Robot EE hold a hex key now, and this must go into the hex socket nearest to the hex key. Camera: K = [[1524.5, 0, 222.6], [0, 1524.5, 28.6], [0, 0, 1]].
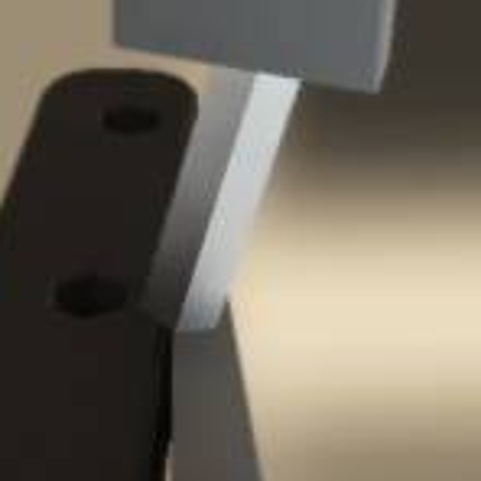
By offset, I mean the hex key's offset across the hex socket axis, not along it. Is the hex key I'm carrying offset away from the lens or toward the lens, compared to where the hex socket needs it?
It's offset toward the lens.

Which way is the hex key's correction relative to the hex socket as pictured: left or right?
Left

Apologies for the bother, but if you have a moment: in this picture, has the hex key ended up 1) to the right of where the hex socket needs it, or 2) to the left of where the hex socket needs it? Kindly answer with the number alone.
1

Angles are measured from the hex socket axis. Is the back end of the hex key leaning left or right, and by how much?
Right, 12°

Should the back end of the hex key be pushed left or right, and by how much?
Left, 12°

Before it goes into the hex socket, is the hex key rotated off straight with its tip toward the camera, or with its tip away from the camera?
It's rotated with its tip away from the camera.

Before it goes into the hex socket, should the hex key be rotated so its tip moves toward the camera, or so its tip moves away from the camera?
It should be rotated so its tip moves toward the camera.
